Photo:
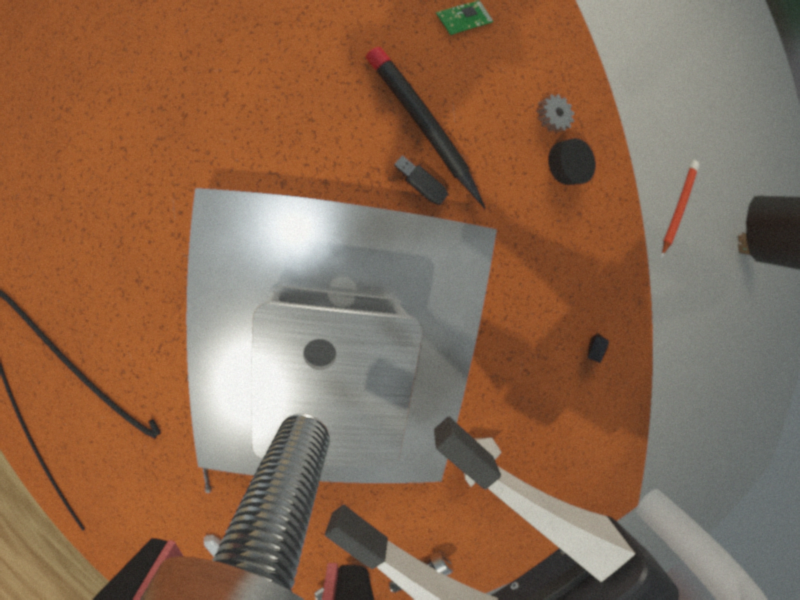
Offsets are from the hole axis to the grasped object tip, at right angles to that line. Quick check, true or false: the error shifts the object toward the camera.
True

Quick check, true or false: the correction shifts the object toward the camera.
False

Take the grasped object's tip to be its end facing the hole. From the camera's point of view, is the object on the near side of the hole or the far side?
The near side.

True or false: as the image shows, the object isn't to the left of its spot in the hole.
False

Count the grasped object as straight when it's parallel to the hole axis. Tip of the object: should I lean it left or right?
Left.
